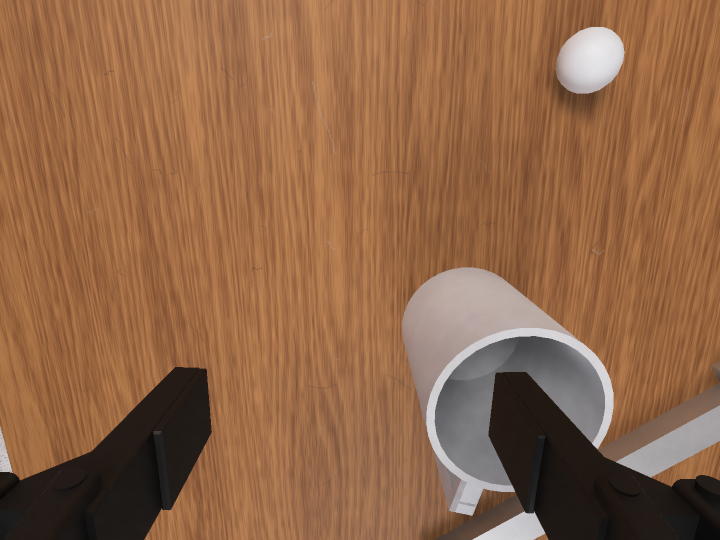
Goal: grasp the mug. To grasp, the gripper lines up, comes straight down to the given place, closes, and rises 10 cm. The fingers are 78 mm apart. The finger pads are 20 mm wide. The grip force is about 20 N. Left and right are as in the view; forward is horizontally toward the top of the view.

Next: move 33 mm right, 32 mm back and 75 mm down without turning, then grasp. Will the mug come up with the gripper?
Yes.

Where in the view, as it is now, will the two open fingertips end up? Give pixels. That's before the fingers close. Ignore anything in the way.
[341, 370] and [506, 373]

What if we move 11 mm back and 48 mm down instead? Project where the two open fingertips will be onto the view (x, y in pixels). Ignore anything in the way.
[253, 357] and [451, 360]

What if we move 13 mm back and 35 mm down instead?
[245, 378] and [457, 381]
